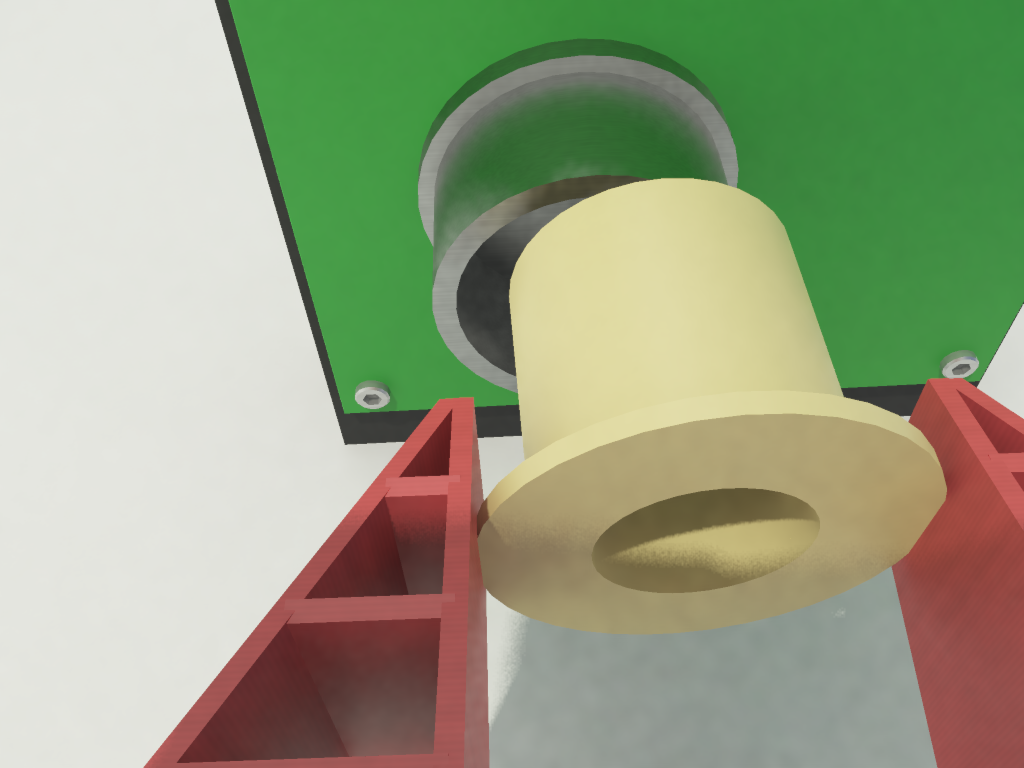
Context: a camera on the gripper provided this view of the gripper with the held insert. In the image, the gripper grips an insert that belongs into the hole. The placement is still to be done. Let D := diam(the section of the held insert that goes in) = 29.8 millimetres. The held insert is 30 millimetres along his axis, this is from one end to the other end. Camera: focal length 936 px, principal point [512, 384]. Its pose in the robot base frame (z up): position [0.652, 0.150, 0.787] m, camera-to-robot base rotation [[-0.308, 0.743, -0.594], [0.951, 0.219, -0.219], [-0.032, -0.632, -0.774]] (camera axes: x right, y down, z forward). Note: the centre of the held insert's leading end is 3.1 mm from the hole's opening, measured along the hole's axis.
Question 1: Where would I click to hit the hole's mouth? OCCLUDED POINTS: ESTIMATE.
[590, 302]
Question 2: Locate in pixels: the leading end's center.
[649, 286]
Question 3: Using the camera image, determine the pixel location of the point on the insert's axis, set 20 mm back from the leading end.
[683, 444]
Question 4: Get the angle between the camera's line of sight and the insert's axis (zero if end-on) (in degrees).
49
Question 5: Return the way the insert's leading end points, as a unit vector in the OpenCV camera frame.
[-0.07, -0.80, 0.59]
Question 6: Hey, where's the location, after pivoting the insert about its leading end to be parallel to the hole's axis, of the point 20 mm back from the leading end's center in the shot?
[677, 438]
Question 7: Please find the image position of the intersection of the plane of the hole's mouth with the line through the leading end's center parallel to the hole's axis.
[645, 266]
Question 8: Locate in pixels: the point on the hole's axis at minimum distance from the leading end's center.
[593, 322]
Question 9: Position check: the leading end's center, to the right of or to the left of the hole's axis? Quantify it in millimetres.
7 mm right
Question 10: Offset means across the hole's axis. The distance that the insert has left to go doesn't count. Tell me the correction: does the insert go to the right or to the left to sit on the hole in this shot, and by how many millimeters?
To the left, 7 millimeters
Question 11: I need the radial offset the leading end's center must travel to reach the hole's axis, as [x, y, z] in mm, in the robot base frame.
[2.0, -5.4, -5.2]
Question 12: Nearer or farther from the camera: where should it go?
farther
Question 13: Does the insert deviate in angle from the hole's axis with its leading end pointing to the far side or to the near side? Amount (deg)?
3 degrees to the near side
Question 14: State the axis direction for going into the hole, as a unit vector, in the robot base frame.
[-0.94, -0.35, 0.00]
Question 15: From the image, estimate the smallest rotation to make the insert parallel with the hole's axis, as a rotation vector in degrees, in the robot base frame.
[1, -3, -2]
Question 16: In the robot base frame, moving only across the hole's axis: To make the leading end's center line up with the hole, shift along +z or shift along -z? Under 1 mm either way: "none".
-z
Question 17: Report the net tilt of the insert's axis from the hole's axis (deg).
3
